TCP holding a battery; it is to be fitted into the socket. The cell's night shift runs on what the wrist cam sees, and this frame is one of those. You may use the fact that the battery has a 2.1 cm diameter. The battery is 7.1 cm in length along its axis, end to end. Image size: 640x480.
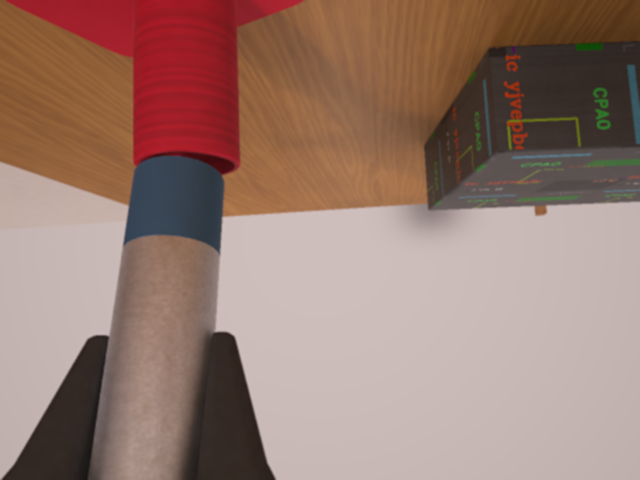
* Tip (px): (180, 179)
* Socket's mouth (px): (188, 166)
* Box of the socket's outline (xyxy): [139, 152, 234, 177]
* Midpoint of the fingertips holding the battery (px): (162, 336)
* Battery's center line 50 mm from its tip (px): (157, 395)
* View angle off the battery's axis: 59.1°
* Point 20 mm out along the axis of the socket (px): (189, 245)
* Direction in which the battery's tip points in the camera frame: [-0.03, -0.91, 0.42]
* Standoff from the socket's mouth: 5 mm
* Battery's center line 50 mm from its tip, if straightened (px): (182, 394)
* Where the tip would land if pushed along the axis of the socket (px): (179, 161)
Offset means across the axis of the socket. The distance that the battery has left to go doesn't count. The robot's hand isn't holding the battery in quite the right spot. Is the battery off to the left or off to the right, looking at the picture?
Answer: It's off to the left.
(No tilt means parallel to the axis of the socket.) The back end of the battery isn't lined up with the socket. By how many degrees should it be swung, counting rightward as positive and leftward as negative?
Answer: +5.3°
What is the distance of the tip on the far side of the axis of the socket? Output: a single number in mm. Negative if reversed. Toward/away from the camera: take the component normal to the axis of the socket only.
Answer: -5
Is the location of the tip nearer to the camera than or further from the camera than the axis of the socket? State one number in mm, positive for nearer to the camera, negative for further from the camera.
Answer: 5
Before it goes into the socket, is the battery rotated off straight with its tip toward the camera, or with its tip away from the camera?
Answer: It's rotated with its tip away from the camera.
